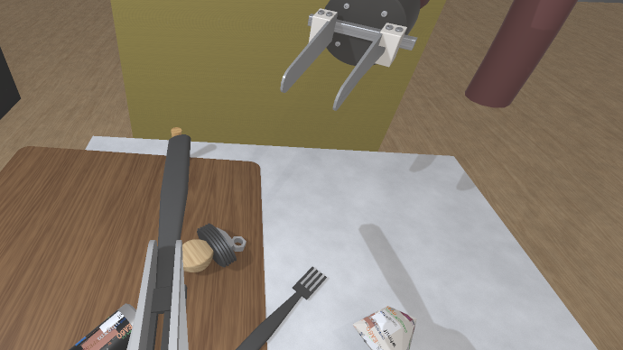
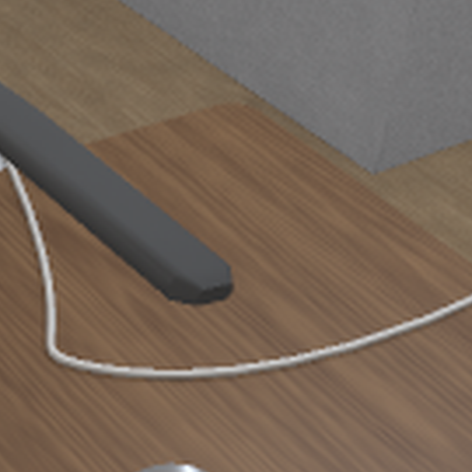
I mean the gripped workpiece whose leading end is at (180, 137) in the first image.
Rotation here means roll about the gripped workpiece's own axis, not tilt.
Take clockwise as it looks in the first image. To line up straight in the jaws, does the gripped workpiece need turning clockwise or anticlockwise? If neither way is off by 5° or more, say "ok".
clockwise
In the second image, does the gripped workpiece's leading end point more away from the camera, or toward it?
toward
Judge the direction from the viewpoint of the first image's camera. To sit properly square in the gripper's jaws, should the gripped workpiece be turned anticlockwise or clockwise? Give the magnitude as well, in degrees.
clockwise, 12°
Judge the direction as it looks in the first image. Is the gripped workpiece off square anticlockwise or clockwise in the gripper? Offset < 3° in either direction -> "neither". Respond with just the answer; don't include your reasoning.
anticlockwise
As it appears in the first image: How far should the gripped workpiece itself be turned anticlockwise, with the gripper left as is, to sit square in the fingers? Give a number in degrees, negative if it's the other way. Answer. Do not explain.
-12
